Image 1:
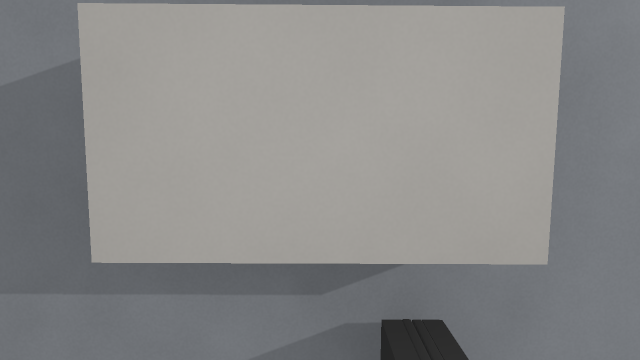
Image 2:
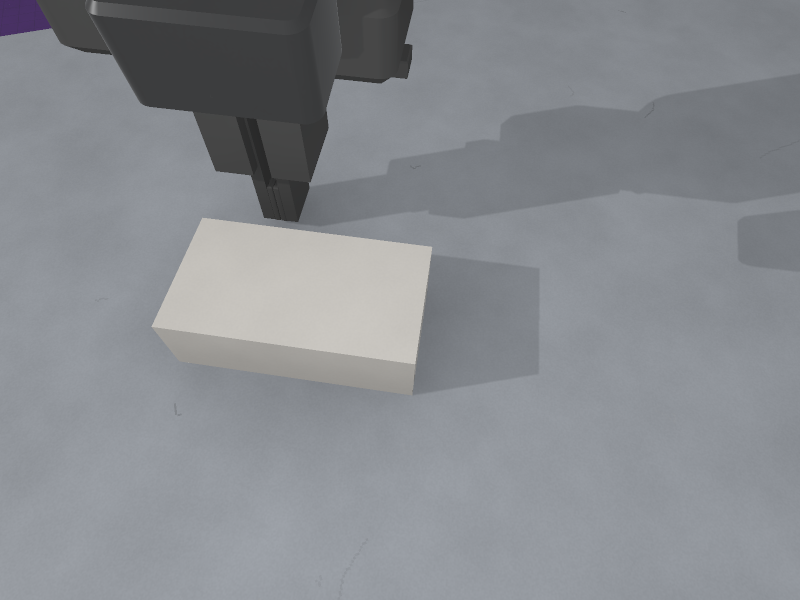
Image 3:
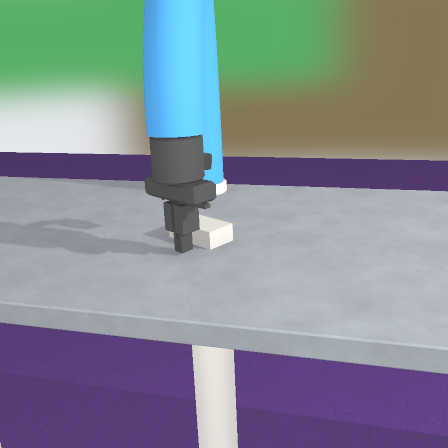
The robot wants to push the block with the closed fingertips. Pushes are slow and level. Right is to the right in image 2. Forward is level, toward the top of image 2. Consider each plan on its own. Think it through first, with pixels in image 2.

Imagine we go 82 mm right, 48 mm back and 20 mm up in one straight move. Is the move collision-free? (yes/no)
Path of the gripper's tip: (287, 203) to (485, 266)
Height above the table: 4 mm to 24 mm
After 58 mm, a finger hits the block at (391, 241).
Answer: no

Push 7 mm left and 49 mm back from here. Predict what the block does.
Center of mass: (304, 304)
Path: (287, 203) to (254, 295)
Looking along the push, its line passes 23 mm right of the center of mass.
Pushing on the right turns it counterclockwise.
Answer: It slides, and turns counterclockwise by about 25° (seen from above).

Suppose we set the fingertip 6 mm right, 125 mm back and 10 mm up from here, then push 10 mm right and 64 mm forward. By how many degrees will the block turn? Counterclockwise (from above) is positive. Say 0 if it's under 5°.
Center of mass: (304, 304)
Path: (253, 484) to (305, 306)
Looking along the push, its line passes 1 mm right of the center of mass.
That leaves almost no lever to turn it.
Answer: 0

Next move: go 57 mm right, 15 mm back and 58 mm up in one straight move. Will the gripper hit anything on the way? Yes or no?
Path of the gripper's tip: (287, 203) to (420, 120)
Height above the table: 4 mm to 62 mm
Nothing is in the way.
Answer: No

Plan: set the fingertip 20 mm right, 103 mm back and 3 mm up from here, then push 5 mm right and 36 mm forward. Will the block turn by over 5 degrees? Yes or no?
Center of mass: (304, 304)
Path: (310, 425) to (333, 331)
Looking along the push, its line passes 12 mm right of the center of mass.
Pushing on the right turns it counterclockwise.
Answer: Yes

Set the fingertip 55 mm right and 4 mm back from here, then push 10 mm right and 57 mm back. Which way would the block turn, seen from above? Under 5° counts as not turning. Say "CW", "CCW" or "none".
Center of mass: (304, 304)
Path: (410, 211) to (438, 321)
Looking along the push, its line passes 50 mm left of the center of mass.
Pushing on the left turns it clockwise.
Answer: CW
